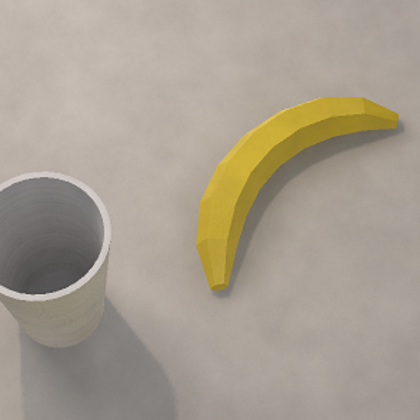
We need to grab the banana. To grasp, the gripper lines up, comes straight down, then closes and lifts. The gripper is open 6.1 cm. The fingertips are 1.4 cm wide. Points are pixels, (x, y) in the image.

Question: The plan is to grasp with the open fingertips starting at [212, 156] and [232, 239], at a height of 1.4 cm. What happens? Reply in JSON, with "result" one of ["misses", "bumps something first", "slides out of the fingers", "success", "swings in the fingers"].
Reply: {"result": "bumps something first"}
